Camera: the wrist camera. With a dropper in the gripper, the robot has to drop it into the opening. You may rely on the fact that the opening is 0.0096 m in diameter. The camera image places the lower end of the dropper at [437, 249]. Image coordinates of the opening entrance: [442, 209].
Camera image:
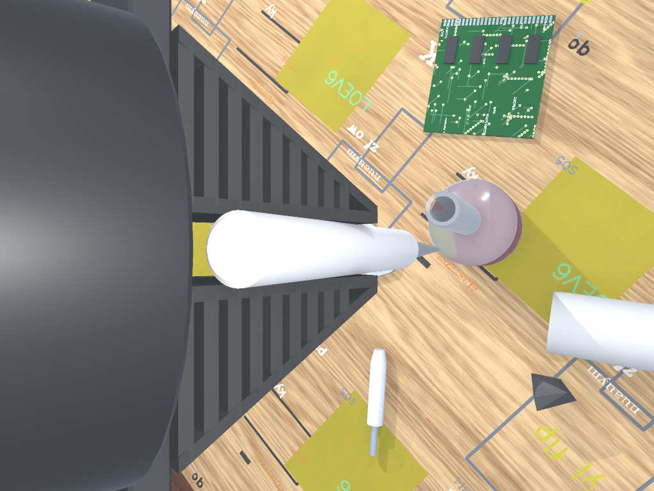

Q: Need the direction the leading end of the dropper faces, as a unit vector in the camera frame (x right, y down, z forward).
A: [0.42, 0.00, 0.91]

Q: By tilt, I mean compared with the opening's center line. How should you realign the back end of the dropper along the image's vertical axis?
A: Tilt it up

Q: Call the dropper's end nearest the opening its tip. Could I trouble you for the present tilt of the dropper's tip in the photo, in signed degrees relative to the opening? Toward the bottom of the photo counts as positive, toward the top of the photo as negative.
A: -2°

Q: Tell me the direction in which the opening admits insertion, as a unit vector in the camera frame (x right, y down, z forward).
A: [0.43, 0.03, 0.90]

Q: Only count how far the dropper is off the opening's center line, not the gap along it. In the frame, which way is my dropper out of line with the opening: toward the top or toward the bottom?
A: bottom

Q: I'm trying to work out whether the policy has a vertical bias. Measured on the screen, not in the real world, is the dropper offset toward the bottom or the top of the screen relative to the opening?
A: Bottom

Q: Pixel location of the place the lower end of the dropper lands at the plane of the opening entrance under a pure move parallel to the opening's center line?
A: [441, 249]

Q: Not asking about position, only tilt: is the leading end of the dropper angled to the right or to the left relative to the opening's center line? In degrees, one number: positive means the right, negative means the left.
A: -1

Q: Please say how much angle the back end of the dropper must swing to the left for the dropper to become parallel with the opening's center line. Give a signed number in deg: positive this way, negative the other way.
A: 1

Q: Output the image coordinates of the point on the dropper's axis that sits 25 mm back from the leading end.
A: [420, 249]

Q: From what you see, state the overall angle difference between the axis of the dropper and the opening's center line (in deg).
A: 2°
